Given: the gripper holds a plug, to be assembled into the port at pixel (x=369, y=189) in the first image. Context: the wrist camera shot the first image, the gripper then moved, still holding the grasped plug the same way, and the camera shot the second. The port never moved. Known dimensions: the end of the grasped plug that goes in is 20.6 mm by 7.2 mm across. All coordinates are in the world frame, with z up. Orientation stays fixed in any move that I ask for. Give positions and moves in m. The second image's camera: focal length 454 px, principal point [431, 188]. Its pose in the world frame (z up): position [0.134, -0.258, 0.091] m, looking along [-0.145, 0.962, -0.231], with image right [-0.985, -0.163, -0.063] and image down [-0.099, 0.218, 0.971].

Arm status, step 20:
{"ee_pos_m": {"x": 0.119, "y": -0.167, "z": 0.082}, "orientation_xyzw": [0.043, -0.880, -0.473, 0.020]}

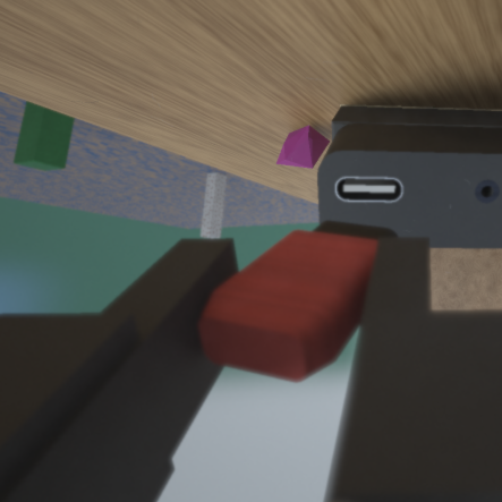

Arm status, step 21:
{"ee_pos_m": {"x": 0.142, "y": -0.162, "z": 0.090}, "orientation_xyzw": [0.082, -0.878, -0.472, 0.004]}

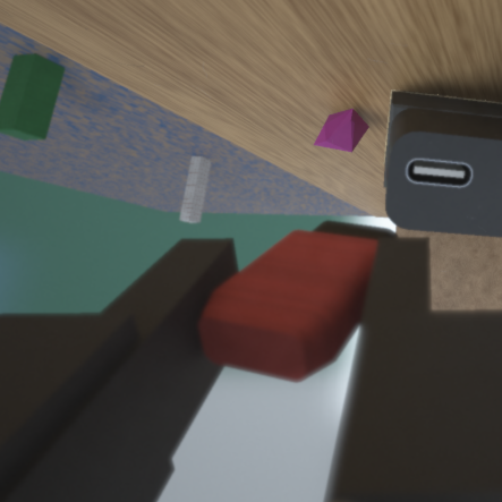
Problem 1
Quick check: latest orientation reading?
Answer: [0.082, -0.878, -0.472, 0.004]
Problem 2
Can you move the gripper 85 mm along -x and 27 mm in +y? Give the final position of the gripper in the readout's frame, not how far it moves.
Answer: {"x": 0.057, "y": -0.135, "z": 0.090}
